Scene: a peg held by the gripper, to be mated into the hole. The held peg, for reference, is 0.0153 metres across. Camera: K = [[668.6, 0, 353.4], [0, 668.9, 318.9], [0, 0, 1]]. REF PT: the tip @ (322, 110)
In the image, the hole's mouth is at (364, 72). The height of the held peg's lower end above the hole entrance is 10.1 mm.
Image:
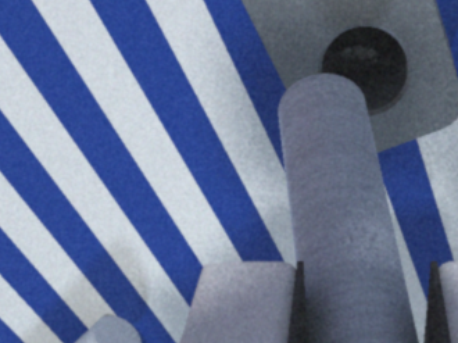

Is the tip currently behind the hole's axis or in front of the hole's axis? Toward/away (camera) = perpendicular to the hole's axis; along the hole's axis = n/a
behind

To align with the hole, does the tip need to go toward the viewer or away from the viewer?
toward

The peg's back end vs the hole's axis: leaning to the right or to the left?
right

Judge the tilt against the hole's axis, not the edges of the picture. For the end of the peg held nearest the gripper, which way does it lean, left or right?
right

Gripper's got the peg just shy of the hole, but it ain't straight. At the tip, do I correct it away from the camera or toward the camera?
Away

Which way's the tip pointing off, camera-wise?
Toward the camera.

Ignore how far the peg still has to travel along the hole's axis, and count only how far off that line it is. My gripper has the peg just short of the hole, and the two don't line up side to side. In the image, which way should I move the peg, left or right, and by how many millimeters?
Right, 7 mm

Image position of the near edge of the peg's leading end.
(323, 73)

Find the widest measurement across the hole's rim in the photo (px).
87 px

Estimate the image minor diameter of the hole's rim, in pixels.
84 px

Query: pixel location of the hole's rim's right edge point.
(407, 73)

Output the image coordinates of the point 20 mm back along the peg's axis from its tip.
(336, 196)

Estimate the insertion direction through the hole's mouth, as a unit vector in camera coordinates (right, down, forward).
[0.00, -0.69, 0.72]

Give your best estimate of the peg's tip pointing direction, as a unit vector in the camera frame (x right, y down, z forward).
[-0.14, -0.84, 0.52]

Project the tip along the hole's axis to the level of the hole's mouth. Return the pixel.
(324, 85)
